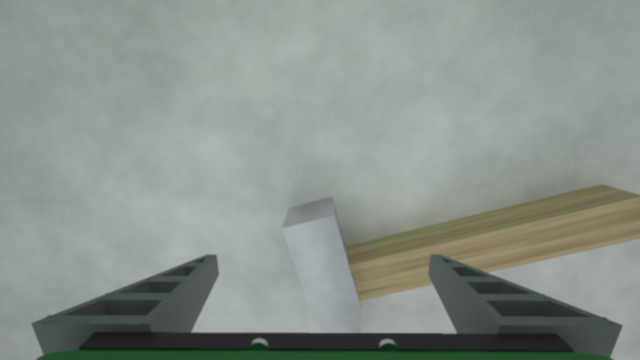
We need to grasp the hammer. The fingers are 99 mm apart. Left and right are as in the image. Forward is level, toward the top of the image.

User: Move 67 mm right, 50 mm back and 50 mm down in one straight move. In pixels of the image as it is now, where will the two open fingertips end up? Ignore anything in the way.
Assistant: (348, 284) and (489, 284)

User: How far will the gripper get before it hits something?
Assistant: About 64 mm

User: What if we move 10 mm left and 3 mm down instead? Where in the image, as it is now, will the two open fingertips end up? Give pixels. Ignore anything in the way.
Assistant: (198, 261) and (405, 261)

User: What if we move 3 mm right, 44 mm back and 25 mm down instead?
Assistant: (247, 303) and (409, 303)
